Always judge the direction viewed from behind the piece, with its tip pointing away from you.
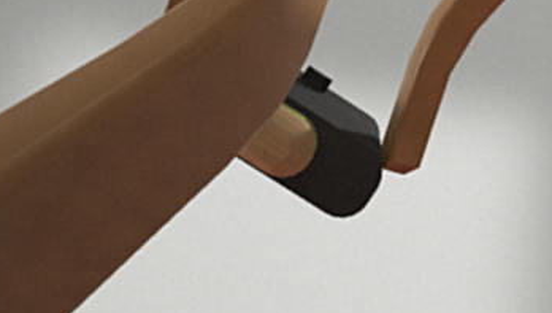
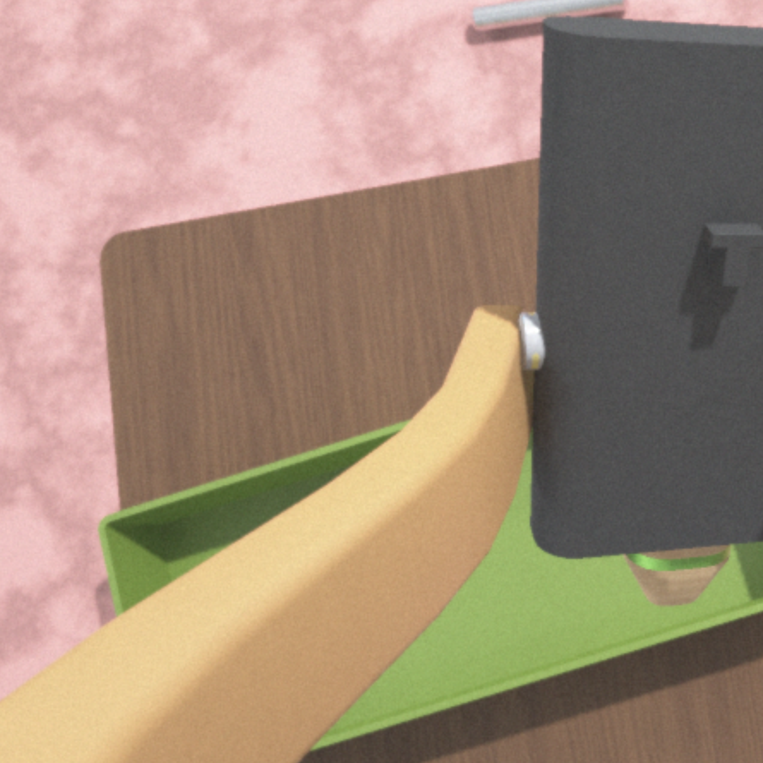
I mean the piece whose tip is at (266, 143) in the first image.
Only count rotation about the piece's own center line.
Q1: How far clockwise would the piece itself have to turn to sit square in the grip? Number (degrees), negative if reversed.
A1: 16
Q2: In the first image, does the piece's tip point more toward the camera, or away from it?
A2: toward
